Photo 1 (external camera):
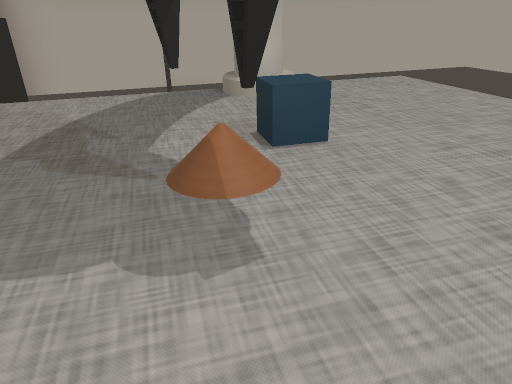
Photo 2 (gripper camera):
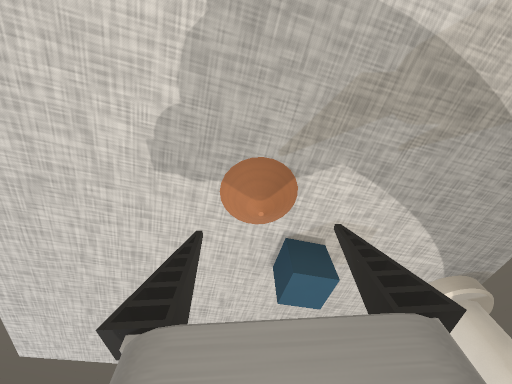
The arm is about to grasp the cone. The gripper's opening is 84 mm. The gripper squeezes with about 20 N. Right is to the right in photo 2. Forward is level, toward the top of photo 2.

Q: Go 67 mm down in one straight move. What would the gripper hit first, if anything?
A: The table
